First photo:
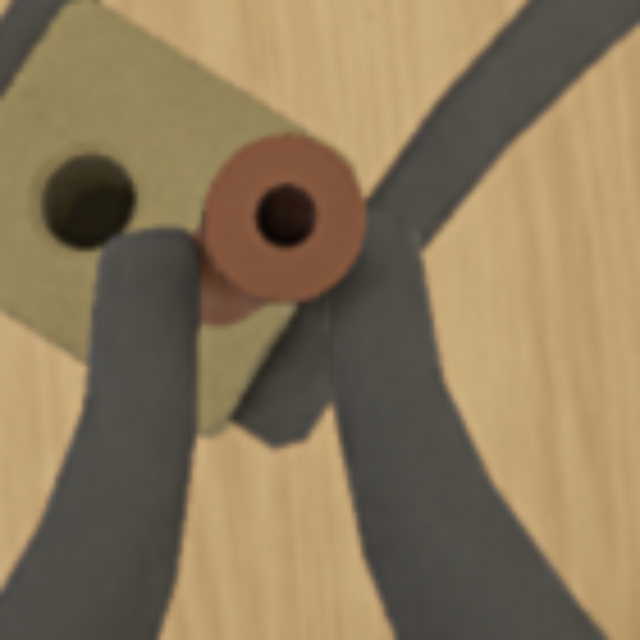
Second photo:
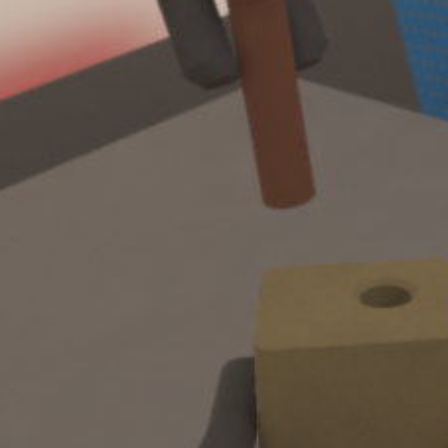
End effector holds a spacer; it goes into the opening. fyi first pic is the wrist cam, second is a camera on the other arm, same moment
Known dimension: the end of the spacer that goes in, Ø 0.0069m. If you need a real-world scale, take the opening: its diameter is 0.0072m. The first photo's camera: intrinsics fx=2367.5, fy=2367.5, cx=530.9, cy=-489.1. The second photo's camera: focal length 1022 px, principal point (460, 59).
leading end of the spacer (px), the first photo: (220, 274)
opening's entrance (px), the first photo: (87, 200)
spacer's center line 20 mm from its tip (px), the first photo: (260, 238)
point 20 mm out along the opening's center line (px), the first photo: (67, 166)
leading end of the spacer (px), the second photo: (289, 196)
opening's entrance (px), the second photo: (385, 292)
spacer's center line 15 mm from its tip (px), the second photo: (271, 90)
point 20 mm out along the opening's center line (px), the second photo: (382, 153)
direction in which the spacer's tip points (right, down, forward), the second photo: [0.09, 0.93, 0.35]
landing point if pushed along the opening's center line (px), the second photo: (293, 296)
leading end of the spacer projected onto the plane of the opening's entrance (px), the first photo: (224, 291)
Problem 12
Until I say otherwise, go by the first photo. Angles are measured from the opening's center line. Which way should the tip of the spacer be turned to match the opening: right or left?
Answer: Right
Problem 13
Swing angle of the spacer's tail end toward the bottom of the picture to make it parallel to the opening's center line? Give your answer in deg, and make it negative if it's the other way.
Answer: 1
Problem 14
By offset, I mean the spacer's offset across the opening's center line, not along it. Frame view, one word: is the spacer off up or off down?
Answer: down
